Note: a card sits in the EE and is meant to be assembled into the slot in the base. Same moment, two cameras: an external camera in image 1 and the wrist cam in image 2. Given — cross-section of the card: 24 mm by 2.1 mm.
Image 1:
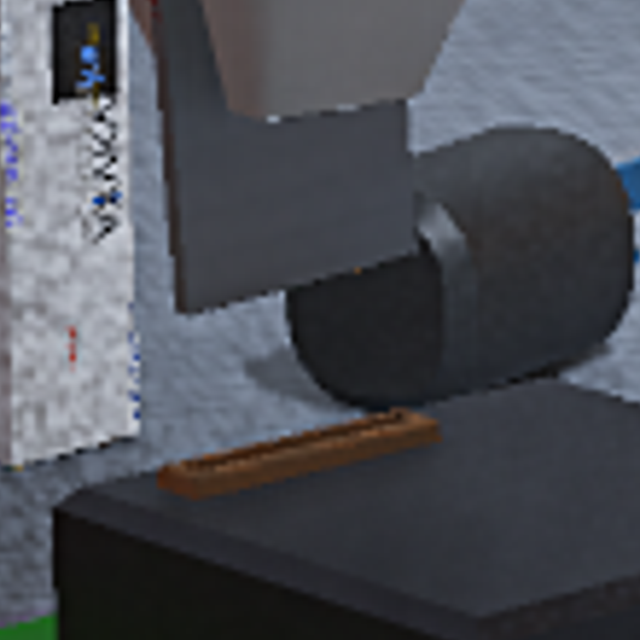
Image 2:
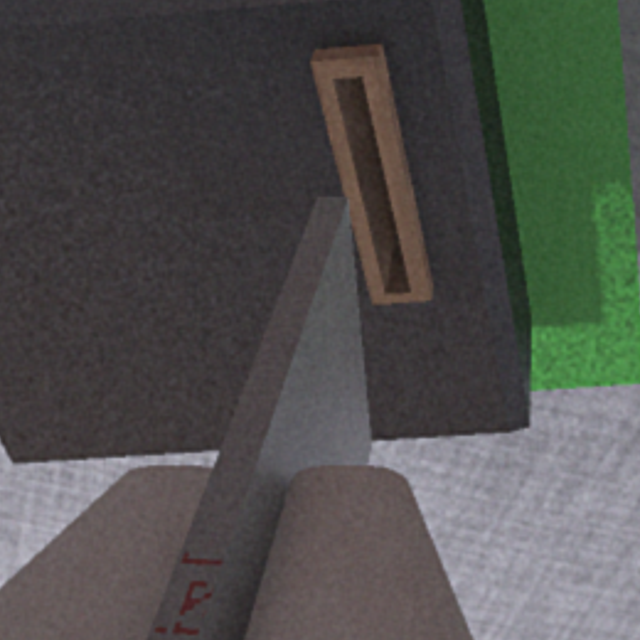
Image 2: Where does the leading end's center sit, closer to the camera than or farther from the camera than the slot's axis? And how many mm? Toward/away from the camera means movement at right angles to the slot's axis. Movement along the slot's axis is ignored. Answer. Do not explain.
0.0 mm

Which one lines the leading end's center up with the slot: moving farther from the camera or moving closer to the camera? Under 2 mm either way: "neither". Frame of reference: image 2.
neither

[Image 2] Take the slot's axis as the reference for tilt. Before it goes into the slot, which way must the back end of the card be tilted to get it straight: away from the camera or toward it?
The back end must be tilted 4° away from the camera.

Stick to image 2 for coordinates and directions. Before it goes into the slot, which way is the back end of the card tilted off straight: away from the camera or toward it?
The back end is tilted 4° toward the camera.

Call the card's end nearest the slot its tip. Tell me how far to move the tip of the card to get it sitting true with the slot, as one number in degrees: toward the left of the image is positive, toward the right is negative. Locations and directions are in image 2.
4°

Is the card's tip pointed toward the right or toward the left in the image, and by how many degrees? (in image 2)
Toward the right, 4°

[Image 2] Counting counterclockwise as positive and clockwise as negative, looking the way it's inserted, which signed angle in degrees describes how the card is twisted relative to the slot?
-6°
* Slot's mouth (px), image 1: (300, 441)
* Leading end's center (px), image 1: (298, 282)
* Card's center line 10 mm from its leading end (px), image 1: (290, 173)
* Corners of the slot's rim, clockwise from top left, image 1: (181, 465), (398, 413), (416, 418), (199, 470)
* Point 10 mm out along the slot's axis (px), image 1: (298, 331)
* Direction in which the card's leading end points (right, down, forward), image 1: [0.04, 0.95, 0.30]
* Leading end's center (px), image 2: (347, 328)
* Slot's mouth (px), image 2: (374, 192)
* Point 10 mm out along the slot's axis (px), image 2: (356, 282)
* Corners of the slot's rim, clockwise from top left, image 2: (332, 78), (362, 76), (411, 293), (385, 294)
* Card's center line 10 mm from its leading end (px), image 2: (313, 442)
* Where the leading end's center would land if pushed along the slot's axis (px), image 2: (374, 193)
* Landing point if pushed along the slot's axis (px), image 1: (301, 441)
